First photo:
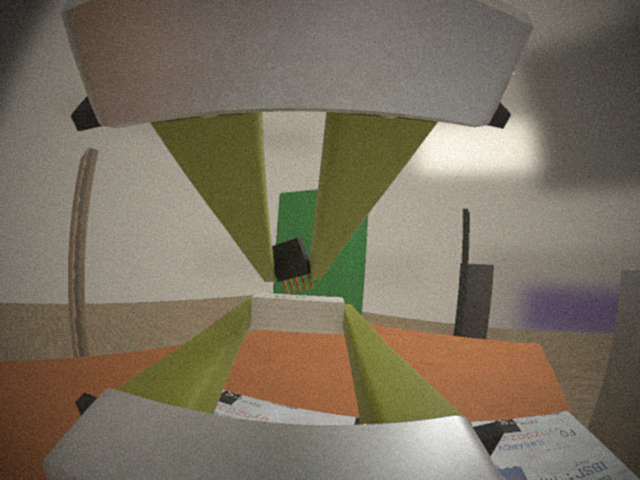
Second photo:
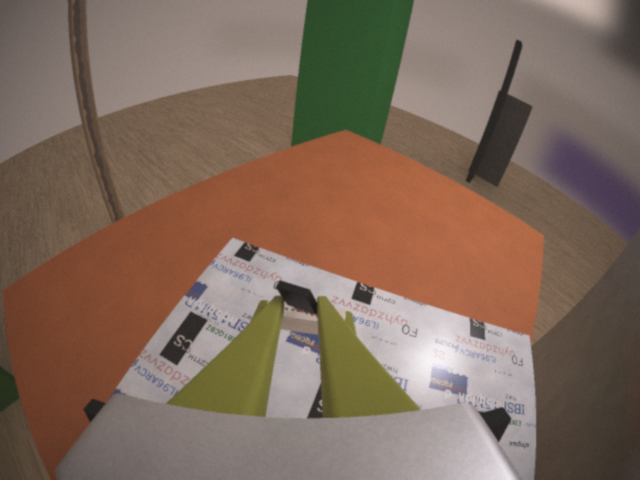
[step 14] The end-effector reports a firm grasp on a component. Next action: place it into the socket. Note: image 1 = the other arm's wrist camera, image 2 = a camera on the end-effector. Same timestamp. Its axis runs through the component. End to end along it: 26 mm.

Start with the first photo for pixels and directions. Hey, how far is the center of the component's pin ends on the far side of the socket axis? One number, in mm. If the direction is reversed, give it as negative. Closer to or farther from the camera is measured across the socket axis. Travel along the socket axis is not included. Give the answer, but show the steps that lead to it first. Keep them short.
The first photo: leading end at x=300, y=291, socket at x=290, y=296
The second photo: leading end at x=307, y=313, socket at x=298, y=310
Let g be the gap along the axis, d the offset away from the first photo's camera, and s the offset to the right in the first photo
s ≈ 4.8 mm
In the first photo it looks 2.9 mm out along the axis: 0.97 g + 0.24 d = 2.9
In the second photo it looks -1.2 mm out along the axis: 0.48 g + 0.88 d + 0.02 s = -1.2
Solving: g = 3.9 mm, d = -3.6 mm
Answer: -3.6
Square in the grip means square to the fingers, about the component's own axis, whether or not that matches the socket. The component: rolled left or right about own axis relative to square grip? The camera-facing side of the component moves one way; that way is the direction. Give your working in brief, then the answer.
Across its leading end, its midline runs from x=287, y=294 to x=313, y=288
Square in the fingers, that would run from x=285, y=296 to x=314, y=286
So it's rolled about 29° left
Answer: Left
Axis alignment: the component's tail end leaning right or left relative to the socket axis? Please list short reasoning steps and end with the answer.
Leading end at x=300, y=291
20 mm back along its center line: x=286, y=253
If it were straight, that would be at x=302, y=251
The difference has a component of 15.1 px left
At about 2.05 px/mm, that's 15.1 / 2.05 = 7.4 mm
Its tail end leans asin(7.4 / 20) = 22° that way, so its leading end points right
Answer: Left
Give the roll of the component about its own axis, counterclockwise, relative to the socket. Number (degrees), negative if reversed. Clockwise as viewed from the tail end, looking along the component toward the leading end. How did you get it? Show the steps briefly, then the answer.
Across its leading end, its midline runs from x=287, y=294 to x=313, y=288
Matched to the socket, that would run from x=285, y=296 to x=314, y=286
So it's rolled about 23° clockwise
Answer: -23
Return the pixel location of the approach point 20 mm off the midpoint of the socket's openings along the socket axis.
x=291, y=257
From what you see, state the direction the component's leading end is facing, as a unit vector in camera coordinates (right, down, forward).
[0.31, 0.95, 0.04]
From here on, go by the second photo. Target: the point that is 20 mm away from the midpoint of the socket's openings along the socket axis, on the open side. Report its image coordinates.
x=300, y=292
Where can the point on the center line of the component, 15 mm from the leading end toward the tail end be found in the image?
x=298, y=299
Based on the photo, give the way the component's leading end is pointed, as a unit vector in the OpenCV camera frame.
[0.26, 0.68, 0.68]
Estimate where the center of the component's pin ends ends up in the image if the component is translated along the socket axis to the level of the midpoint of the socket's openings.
x=306, y=316
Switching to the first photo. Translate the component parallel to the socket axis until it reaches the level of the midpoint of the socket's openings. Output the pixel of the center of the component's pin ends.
x=299, y=299
